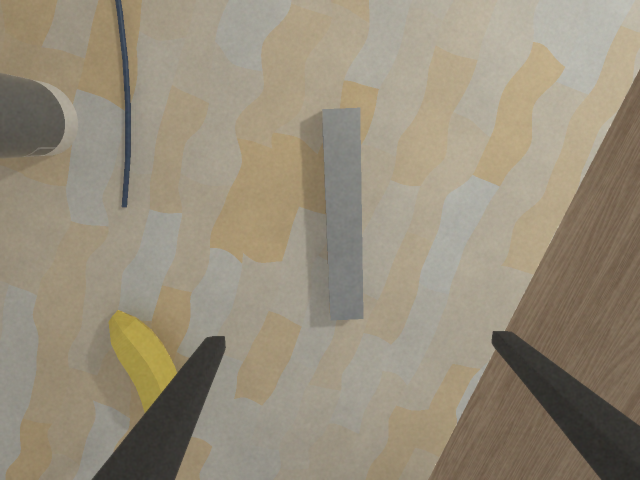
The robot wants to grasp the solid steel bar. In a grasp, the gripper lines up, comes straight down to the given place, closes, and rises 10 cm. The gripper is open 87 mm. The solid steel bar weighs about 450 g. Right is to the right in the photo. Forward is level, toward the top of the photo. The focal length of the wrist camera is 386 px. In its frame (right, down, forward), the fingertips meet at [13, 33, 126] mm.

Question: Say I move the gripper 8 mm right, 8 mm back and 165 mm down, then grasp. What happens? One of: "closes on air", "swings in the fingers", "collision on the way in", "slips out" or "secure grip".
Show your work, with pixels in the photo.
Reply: Open fingertips: [285, 239] and [402, 237]
Their height above the table: 7 mm
Way in: clear.
The fingers overlap it by 7 mm from their tips.
Width at the pads: 25 mm
Once gripped, the pads press on it head-on.
Weight: about 450 g
Center of mass: [343, 219], 14 mm horizontally from the middle of where it's gripped
The pads can hold that.
Answer: secure grip
